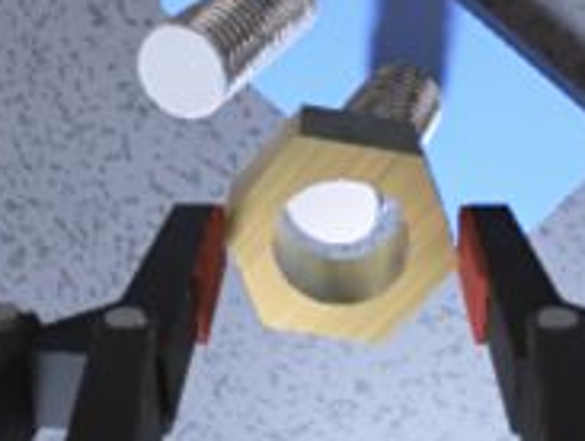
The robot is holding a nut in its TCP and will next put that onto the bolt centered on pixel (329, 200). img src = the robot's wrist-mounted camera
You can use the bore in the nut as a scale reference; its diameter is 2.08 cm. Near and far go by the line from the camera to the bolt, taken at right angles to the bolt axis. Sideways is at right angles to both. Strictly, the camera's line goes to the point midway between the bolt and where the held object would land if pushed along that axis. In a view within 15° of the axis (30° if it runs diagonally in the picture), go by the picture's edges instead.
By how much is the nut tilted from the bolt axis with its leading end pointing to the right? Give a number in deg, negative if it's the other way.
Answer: -12
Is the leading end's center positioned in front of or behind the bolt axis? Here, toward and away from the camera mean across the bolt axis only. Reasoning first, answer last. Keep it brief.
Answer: Leading end at (341, 202), bolt at (329, 200)
Gap along the axis ≈ 18.7 mm
Pushed straight on, it lands at (373, 156)
Its miss has a component of 61.2 px toward the viewer
Scale that way ≈ 4.57 px/mm
Offset = 61.2 / 4.57 = 13.4 mm
Answer: In front
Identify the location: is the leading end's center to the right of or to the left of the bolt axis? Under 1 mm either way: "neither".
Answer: Right
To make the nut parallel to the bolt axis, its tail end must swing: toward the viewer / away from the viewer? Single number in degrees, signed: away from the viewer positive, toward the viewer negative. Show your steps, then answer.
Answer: Leading end at (341, 202)
10 mm back along its center line: (341, 226)
If it were straight, that would be at (321, 230)
The difference has a component of 13.0 px toward the viewer
At about 5.21 px/mm, that's 13.0 / 5.21 = 2.5 mm
Its tail end leans asin(2.5 / 10) = 14° that way, so its leading end points away from the viewer
Answer: 14
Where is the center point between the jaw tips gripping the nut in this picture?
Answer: (341, 235)
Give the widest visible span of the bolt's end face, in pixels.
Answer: 95 px
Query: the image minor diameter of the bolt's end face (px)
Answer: 79 px
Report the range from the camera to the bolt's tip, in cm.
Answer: 19.0 cm
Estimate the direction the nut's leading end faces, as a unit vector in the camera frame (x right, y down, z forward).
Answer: [0.00, -0.22, 0.97]
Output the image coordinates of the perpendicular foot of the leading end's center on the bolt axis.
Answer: (294, 248)
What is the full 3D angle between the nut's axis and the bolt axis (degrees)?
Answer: 19 deg
